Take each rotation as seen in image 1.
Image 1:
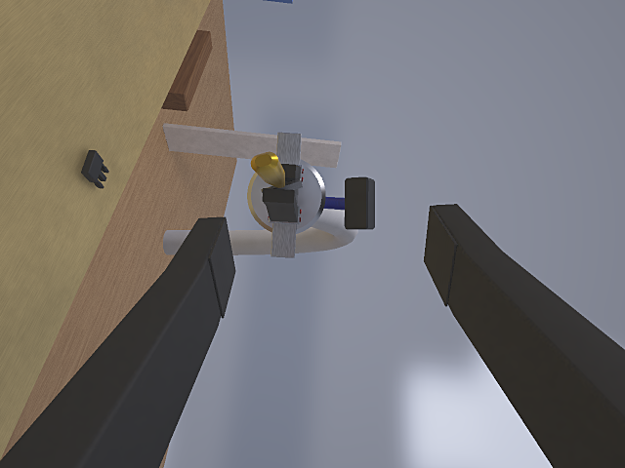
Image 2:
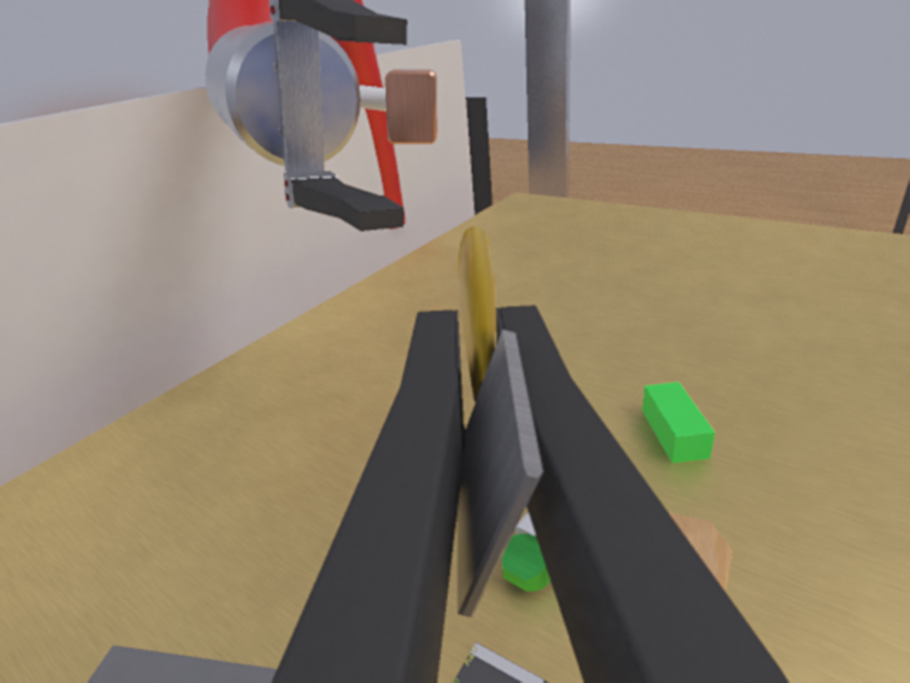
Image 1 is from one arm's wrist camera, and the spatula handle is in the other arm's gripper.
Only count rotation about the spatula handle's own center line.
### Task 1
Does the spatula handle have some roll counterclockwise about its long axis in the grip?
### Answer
yes
